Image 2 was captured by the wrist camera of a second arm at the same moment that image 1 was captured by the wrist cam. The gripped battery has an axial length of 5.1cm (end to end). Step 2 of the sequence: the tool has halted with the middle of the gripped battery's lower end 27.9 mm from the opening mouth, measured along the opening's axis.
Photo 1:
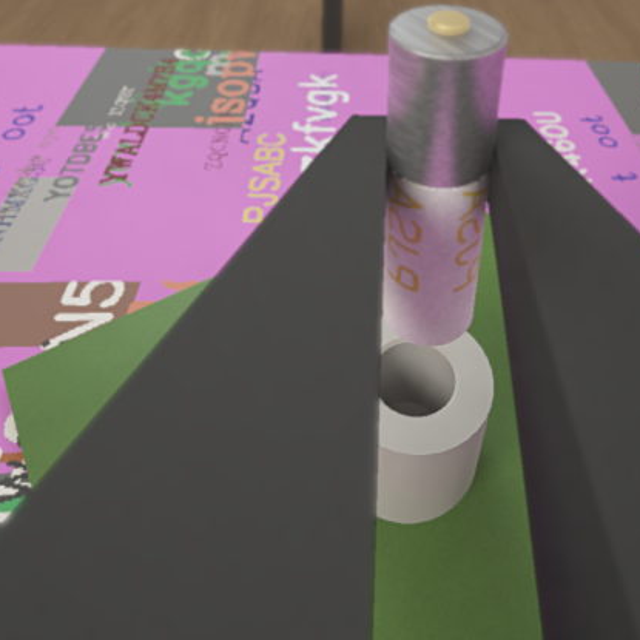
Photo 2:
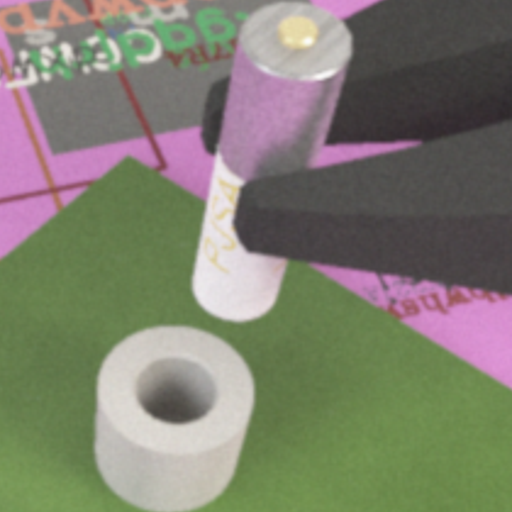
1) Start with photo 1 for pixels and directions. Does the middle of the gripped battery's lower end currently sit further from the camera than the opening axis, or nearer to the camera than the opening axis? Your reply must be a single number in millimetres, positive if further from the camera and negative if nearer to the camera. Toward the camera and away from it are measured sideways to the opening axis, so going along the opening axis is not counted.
-7.6
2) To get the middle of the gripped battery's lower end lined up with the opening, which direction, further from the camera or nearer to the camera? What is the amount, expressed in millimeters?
further, 7.6 mm
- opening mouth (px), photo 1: [414, 375]
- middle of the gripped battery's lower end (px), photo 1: [427, 309]
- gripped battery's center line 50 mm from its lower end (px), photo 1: [448, 27]
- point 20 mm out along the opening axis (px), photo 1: [423, 304]
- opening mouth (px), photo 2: [176, 387]
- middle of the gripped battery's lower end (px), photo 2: [234, 287]
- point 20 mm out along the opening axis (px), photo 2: [186, 322]
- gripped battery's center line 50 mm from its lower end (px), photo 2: [296, 37]
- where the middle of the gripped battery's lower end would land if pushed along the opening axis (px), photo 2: [213, 382]
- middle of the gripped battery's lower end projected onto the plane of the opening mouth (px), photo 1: [413, 412]
